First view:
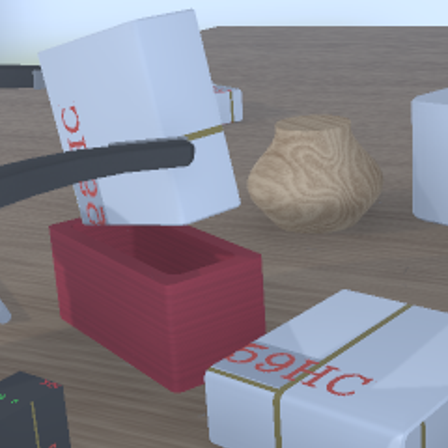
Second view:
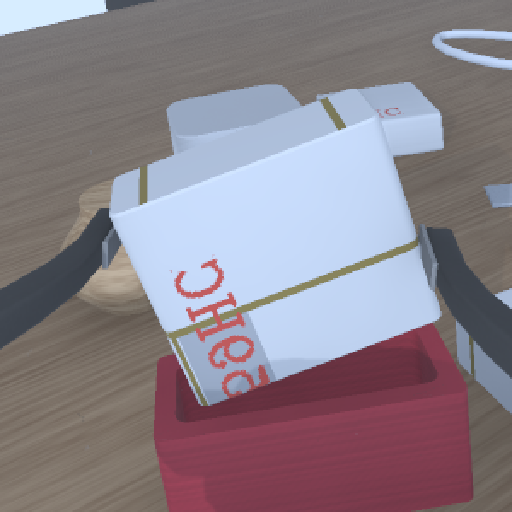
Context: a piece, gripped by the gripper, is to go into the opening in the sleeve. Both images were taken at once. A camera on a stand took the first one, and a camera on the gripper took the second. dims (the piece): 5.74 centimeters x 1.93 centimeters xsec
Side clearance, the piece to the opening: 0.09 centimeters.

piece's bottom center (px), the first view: (157, 215)
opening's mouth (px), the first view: (148, 239)
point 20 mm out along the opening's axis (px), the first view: (141, 171)
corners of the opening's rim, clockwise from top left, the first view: (67, 225), (129, 210), (240, 255), (172, 276)
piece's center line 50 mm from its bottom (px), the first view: (111, 36)
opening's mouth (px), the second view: (302, 372)
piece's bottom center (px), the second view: (313, 338)
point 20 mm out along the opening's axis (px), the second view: (292, 297)
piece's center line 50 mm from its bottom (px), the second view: (241, 153)
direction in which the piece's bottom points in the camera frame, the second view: [0.33, 0.88, 0.35]
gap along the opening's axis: 7.7 mm
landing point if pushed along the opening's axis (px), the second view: (317, 366)
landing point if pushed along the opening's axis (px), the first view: (159, 241)
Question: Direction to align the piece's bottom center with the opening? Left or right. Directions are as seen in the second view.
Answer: left
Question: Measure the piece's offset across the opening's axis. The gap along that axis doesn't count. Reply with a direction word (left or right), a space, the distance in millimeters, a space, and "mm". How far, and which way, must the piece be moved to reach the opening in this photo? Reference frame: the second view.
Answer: left 3.7 mm
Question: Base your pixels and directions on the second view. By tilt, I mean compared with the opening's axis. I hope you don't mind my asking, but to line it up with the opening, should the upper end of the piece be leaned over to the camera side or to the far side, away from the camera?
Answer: Far side
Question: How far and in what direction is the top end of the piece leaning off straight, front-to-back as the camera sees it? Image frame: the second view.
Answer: 4° toward the camera
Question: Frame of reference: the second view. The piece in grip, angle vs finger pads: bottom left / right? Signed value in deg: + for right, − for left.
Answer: 20
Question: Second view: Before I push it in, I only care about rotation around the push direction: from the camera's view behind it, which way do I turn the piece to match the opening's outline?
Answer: Clockwise
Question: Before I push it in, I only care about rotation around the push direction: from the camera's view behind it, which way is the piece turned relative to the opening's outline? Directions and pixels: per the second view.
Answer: Counterclockwise
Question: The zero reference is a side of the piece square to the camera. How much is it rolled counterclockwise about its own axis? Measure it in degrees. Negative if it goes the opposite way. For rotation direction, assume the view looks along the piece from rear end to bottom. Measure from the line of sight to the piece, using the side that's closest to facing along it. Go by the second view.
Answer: -2
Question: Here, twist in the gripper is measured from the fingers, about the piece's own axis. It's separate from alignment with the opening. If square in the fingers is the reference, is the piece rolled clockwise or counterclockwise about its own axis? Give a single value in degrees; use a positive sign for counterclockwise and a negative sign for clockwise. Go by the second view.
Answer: 13
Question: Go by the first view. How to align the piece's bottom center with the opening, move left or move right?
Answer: left
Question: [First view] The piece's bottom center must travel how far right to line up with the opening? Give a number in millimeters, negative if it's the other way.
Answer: -3.1
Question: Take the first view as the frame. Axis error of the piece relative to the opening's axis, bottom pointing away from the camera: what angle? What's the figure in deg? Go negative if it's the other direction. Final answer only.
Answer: -9
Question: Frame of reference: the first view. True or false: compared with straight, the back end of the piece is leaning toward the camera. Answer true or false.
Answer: false
